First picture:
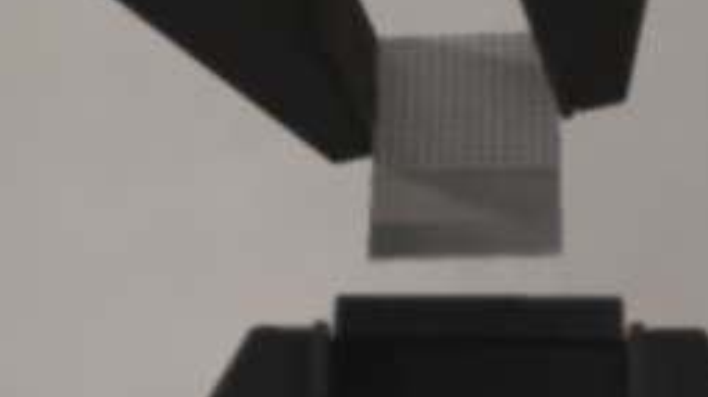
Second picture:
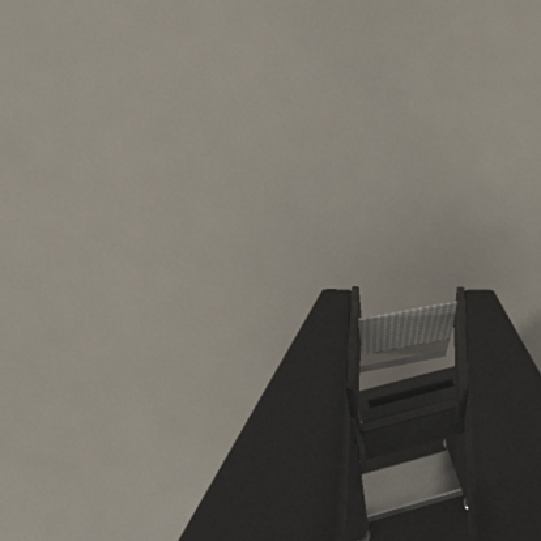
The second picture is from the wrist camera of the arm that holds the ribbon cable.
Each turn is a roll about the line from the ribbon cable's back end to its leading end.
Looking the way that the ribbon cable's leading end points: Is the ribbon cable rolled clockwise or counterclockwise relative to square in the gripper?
Counterclockwise
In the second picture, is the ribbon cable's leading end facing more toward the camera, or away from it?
Away
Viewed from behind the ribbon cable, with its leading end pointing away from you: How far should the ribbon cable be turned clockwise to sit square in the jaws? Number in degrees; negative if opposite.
12.8
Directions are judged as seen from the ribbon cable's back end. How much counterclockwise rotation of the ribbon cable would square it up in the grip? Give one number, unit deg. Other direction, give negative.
-12.8
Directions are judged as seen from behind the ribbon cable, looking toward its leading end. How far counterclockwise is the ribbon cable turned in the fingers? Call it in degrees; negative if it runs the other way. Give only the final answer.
12.8
